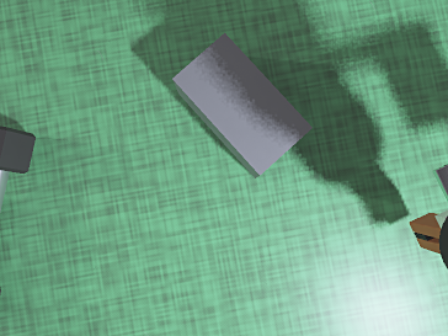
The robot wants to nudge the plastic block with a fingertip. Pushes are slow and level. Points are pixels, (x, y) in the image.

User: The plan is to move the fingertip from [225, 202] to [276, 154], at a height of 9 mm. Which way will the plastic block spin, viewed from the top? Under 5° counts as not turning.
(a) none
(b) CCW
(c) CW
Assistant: b
